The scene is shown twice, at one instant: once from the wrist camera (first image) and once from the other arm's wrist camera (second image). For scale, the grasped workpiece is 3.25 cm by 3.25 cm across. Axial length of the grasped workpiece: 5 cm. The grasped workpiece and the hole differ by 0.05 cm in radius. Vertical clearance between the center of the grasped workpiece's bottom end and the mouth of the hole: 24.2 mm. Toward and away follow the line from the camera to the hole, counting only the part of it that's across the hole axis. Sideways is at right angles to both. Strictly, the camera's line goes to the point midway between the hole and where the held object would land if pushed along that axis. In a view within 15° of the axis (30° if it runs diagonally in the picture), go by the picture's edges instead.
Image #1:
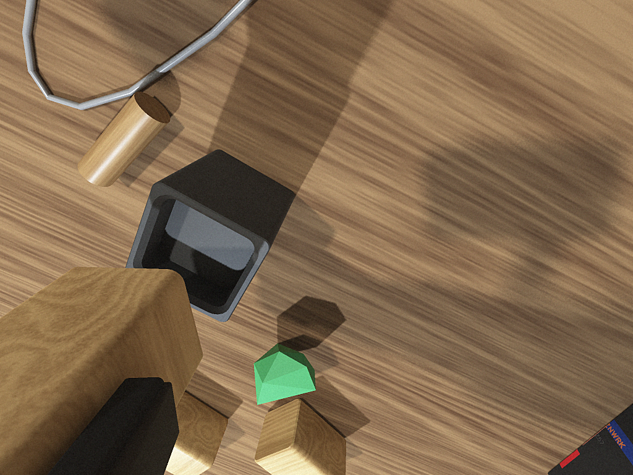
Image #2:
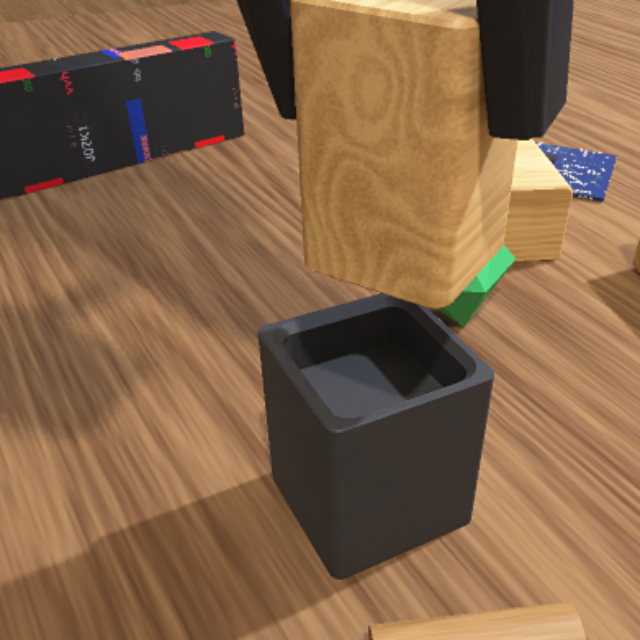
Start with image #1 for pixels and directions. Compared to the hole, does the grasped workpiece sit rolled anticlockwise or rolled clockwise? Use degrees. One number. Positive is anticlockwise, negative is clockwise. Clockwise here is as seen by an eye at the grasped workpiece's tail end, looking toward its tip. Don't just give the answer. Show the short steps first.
Across its tip, its midline runs from (124, 268) to (154, 355)
Matched to the hole, that would run from (156, 277) to (127, 348)
So it's rolled about 32° anticlockwise
Answer: 32

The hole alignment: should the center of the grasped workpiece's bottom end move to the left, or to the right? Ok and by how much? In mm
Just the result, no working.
right, 0.9 mm

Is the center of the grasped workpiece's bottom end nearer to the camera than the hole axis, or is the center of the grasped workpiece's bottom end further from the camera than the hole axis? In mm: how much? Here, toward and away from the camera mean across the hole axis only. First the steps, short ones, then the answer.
Image #1: tip at (140, 315), hole at (193, 259)
Image #2: tip at (406, 255), hole at (373, 350)
Let g be the gap along the axis, d the offset away from image #1's camera, and s the offset to the right in image #1
s ≈ -0.9 mm
In image #1 it looks 20.7 mm out along the axis: 0.65 g + 0.76 d = 20.7
In image #2 it looks 6.5 mm across the axis (right is positive): 0.96 d - 0.28 s = 6.5
Solving: g = 24.2 mm, d = 6.5 mm
Answer: further, 6.5 mm

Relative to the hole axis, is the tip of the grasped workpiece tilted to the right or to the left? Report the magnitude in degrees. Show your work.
Tip at (140, 315)
30 mm back along its center line: (53, 414)
If it were straight, that would be at (52, 415)
The difference has a component of 0.3 px to the right
At about 5.25 px/mm, that's 0.3 / 5.25 = 0.1 mm
Its tail end leans asin(0.1 / 30) = 0° that way
Answer: 0°
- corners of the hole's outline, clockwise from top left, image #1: (162, 196), (257, 247), (219, 313), (135, 271)
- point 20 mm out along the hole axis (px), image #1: (162, 295)
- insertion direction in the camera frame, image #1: [0.12, -0.44, 0.89]
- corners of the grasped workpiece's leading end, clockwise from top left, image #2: (302, 268), (378, 209), (503, 243), (441, 312)
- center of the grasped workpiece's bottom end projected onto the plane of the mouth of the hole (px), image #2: (401, 348)
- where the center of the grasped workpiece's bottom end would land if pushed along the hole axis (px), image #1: (181, 269)

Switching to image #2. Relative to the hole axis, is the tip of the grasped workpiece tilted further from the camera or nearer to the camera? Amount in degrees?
0°

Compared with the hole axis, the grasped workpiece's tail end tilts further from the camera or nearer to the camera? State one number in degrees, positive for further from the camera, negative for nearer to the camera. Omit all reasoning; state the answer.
0

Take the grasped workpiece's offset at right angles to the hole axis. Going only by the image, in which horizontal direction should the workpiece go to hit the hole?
Leftward

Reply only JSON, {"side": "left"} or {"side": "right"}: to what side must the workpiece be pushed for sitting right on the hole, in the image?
{"side": "left"}
